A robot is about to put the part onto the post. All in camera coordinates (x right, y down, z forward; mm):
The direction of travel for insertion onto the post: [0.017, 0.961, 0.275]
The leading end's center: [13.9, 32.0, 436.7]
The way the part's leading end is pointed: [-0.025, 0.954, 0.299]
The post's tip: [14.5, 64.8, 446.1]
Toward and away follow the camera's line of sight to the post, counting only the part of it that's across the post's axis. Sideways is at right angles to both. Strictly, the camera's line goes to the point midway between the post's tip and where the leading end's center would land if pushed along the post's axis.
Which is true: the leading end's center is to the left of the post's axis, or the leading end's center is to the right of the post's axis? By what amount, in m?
0.000 m

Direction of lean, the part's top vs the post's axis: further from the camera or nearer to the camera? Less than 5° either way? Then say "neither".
neither

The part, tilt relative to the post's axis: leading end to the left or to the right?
left
